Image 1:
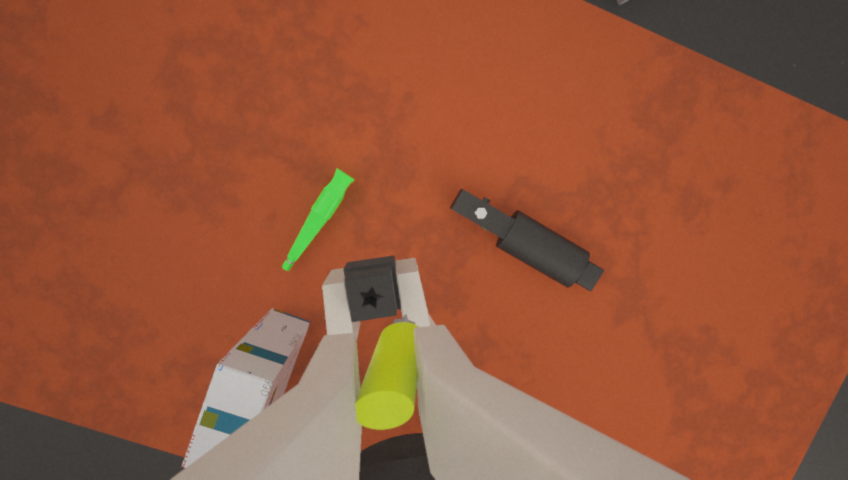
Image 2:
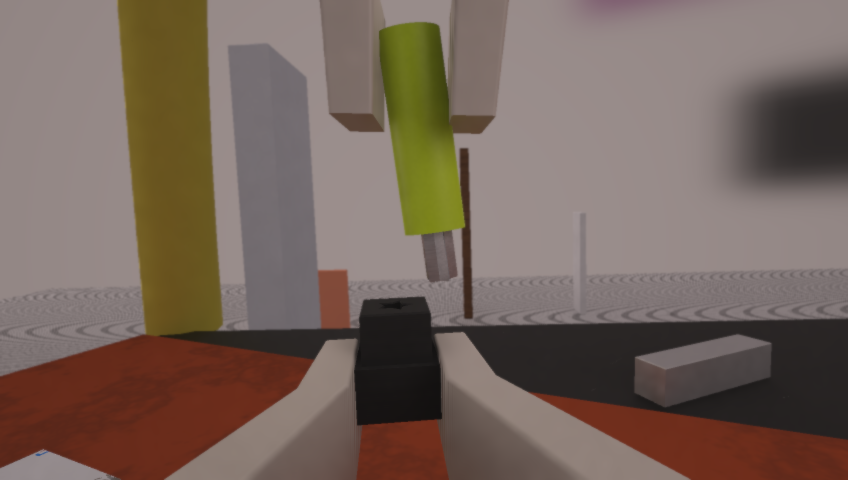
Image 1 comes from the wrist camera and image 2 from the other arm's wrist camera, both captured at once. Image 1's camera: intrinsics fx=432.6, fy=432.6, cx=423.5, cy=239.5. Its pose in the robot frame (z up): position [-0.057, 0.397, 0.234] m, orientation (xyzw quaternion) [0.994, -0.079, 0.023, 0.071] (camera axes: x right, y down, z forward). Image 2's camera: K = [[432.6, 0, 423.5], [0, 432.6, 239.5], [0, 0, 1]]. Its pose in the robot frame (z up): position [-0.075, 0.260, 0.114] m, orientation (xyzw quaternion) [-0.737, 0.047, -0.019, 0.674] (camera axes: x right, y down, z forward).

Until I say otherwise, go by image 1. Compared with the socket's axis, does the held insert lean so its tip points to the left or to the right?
Right

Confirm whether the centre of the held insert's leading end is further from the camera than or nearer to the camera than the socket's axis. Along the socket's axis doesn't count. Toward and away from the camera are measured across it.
Further

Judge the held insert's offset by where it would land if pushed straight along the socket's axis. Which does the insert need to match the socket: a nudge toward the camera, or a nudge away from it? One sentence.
It needs a nudge toward the camera.

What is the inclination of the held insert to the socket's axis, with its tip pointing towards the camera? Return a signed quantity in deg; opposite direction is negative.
1.1

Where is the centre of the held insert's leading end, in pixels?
[404, 323]

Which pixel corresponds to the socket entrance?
[370, 298]

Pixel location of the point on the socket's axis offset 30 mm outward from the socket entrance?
[363, 329]

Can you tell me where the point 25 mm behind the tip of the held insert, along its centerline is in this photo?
[396, 356]

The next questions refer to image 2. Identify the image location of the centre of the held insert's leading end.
[441, 278]

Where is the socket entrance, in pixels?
[394, 305]

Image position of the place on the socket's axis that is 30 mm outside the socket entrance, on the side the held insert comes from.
[388, 175]

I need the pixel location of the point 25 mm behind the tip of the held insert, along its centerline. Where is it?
[425, 162]

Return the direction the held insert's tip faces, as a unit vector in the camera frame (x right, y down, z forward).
[0.14, 0.99, 0.10]

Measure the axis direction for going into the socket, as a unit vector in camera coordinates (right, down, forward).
[0.04, 0.99, 0.10]

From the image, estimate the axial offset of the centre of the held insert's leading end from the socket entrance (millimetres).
7.2

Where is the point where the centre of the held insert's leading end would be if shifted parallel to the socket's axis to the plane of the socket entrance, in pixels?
[442, 311]

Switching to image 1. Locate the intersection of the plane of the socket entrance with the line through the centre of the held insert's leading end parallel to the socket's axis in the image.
[404, 316]
